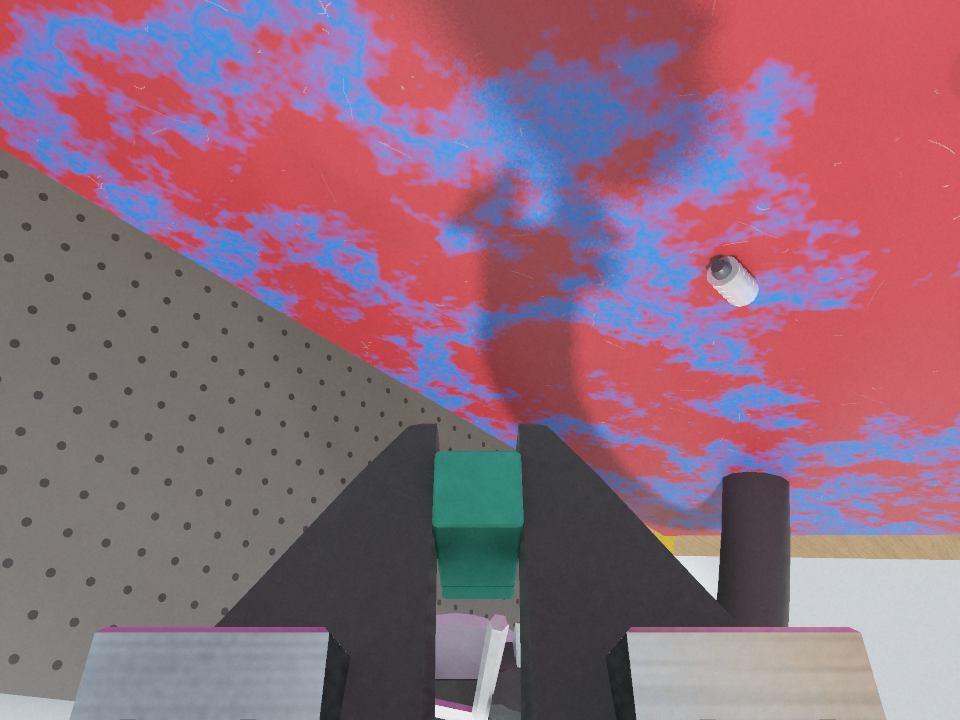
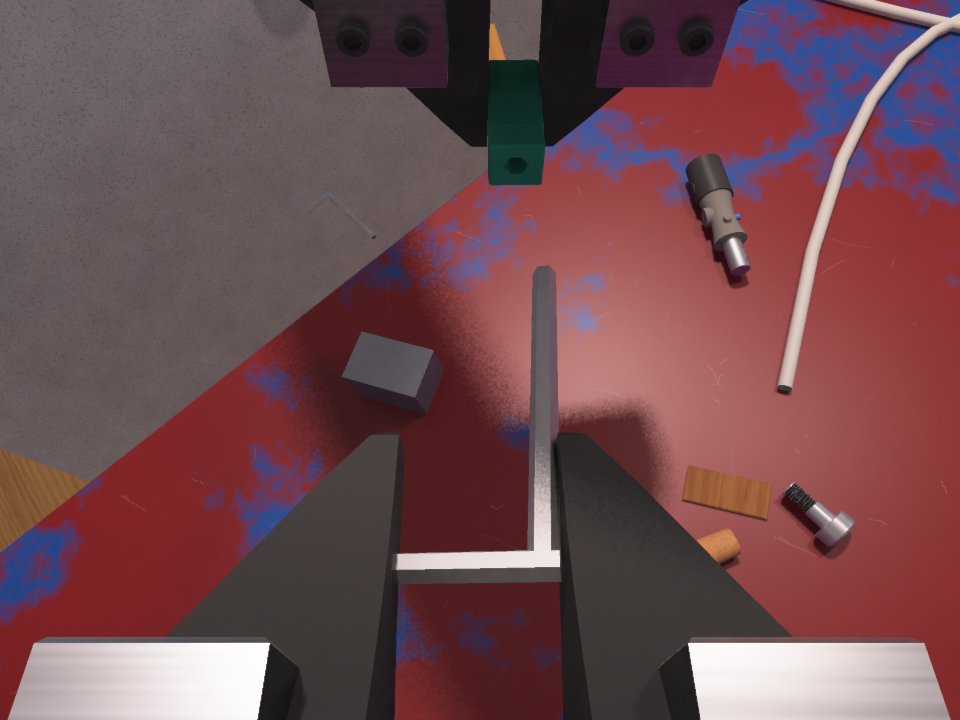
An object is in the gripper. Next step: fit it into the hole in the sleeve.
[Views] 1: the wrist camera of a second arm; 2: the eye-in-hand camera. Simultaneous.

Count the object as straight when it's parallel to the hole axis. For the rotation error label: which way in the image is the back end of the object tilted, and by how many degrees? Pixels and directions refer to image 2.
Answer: Left, 3°
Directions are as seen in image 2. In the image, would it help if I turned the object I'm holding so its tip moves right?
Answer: No
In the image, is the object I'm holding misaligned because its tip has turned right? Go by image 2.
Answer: Yes
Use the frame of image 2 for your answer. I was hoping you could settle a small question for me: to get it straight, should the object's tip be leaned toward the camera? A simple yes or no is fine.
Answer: Yes
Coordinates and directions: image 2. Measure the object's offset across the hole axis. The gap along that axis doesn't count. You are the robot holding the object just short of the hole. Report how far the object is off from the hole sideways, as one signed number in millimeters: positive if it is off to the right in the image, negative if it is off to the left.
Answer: +3.4 mm
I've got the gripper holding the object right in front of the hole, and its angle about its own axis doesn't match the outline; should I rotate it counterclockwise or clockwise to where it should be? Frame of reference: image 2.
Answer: Rotate it 10° clockwise.
